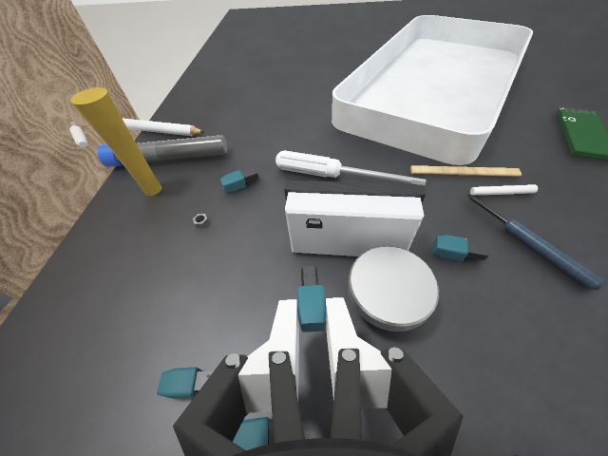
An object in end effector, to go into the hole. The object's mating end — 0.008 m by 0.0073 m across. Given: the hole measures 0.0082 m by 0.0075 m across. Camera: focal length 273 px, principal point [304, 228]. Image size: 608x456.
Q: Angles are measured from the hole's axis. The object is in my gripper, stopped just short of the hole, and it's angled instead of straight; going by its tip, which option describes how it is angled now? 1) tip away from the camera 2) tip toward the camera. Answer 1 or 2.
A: 1
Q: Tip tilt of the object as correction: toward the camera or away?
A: As correction, the tip should be tilted 8° toward the camera.
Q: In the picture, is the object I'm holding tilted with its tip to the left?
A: Yes
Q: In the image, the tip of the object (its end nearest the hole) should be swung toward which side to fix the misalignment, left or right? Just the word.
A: right
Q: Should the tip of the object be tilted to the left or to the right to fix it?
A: The tip should be tilted to the right.
